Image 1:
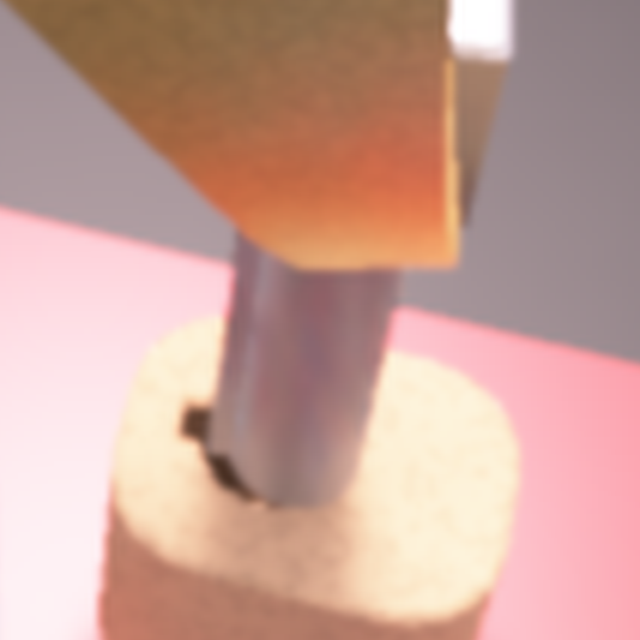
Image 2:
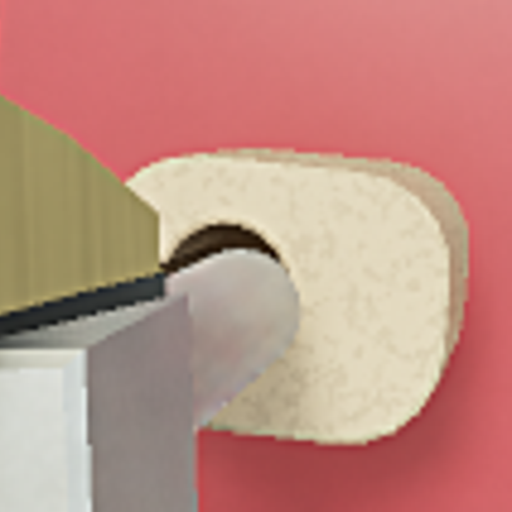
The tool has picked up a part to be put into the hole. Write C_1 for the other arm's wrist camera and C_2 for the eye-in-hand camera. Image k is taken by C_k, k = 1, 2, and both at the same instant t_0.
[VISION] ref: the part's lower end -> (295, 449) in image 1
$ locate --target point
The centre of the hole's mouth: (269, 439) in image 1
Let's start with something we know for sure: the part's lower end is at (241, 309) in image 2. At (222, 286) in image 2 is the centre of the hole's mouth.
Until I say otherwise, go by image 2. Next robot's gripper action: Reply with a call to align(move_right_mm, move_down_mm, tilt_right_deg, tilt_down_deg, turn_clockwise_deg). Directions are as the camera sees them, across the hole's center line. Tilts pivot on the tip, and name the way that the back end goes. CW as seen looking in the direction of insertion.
align(-2.7, -2.3, 0, -1, 7)
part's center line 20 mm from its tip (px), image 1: (314, 349)
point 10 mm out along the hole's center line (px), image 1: (278, 389)
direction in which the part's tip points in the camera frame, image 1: [0.00, 0.67, 0.75]
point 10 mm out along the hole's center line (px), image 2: (201, 297)
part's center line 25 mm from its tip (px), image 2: (183, 347)
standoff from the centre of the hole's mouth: 2.7 mm
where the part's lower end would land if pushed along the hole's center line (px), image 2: (246, 306)
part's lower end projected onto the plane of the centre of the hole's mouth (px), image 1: (292, 462)
